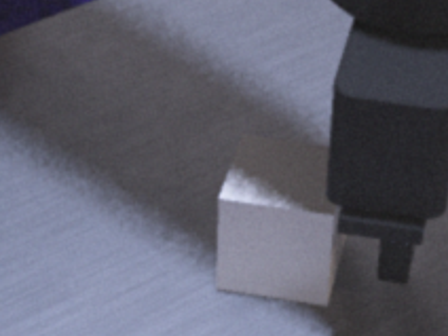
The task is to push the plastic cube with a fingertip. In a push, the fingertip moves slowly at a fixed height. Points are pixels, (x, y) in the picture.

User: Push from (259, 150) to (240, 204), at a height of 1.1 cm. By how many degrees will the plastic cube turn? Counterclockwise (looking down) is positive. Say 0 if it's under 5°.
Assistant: 35
